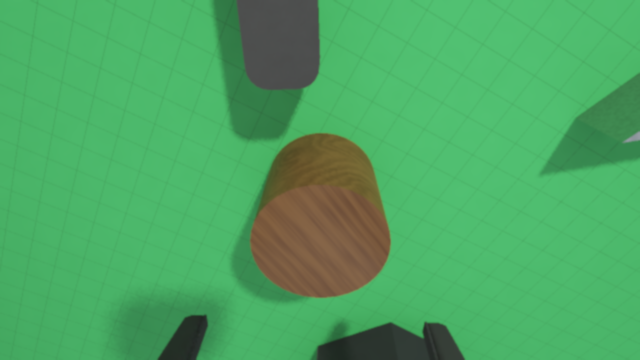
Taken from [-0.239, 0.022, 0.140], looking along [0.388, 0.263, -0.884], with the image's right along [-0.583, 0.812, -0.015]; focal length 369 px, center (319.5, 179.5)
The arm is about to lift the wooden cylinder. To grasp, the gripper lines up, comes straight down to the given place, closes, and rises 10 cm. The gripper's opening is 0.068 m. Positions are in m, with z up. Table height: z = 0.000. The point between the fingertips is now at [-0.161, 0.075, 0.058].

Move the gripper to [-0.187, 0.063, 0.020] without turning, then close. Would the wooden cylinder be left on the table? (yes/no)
no

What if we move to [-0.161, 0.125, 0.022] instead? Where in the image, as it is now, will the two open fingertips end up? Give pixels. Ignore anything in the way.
[332, 302] and [488, 307]

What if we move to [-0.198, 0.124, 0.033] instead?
[392, 265] and [575, 270]
